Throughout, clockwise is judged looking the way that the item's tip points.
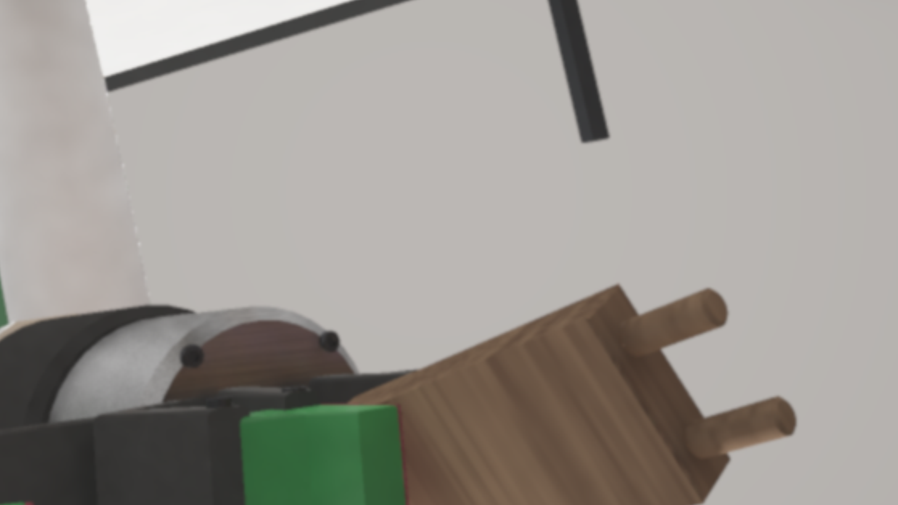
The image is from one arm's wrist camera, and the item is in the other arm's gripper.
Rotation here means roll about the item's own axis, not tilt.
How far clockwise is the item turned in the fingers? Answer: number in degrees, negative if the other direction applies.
26
